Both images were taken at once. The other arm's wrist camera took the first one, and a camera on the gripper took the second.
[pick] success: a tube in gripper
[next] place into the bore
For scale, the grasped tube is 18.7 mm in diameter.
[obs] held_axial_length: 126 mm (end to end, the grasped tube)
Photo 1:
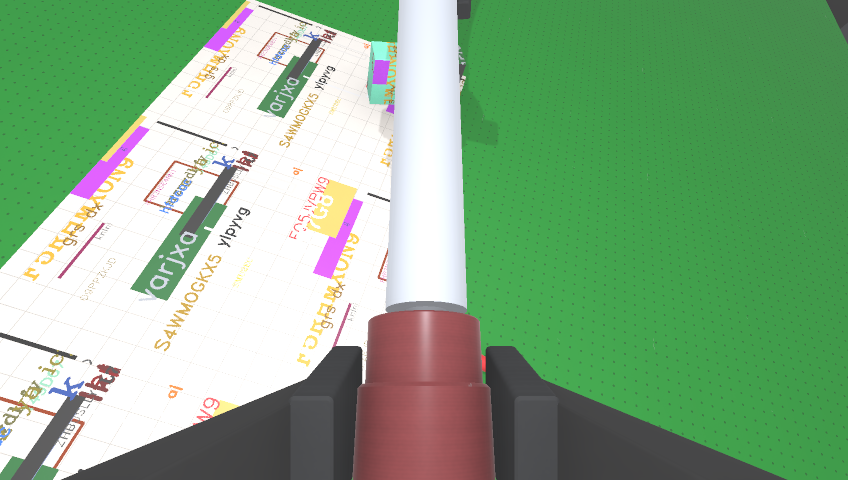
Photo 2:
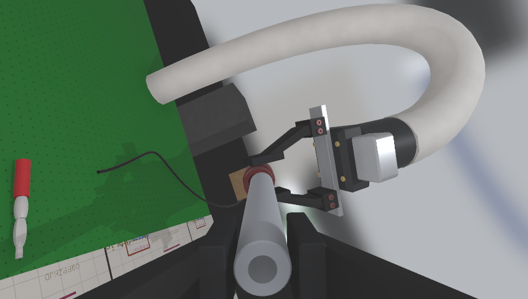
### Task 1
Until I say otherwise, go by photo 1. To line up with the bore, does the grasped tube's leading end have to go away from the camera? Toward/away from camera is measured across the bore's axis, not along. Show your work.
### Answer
Photo 1: tip at [426, 310], bore at [423, 321]
Photo 2: tip at [261, 183], bore at [258, 184]
Let g be the gap along the axis, d the offset away from photo 1's camera, and s the offset to the right in photo 1
s ≈ 0.5 mm
In photo 1 it looks 2.4 mm out along the axis: 0.98 g - 0.19 d = 2.4
In photo 2 it looks 2.1 mm across the axis (right is positive): -0.98 d - 0.18 s = 2.1
Solving: g = 2.0 mm, d = -2.2 mm
=> yes
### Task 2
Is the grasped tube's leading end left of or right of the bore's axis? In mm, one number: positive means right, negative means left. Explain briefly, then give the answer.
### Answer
Tip at [426, 310], bore at [423, 321]
Gap along the axis ≈ 2.0 mm
Pushed straight in, it lands at [426, 319]
Its miss has a component of 2.2 px right
Scale that way ≈ 4.35 px/mm
Offset = 2.2 / 4.35 = 0.5 mm
=> 0.5
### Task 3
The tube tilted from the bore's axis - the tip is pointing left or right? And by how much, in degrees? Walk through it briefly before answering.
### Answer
Tip at [426, 310]
50 mm back along its center line: [427, 131]
If it were straight, that would be at [425, 131]
The difference has a component of 1.4 px right
At about 3.62 px/mm, that's 1.4 / 3.62 = 0.4 mm
Its back end leans asin(0.4 / 50) = 0° that way
=> 0°
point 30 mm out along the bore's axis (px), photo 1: [423, 206]
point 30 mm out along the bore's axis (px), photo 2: [259, 193]
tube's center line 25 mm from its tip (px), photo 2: [261, 191]
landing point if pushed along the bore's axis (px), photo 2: [261, 183]
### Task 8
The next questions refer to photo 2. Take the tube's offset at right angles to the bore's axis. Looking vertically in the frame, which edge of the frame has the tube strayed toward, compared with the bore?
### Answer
The top edge
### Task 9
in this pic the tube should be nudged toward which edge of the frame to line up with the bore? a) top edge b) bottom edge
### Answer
b
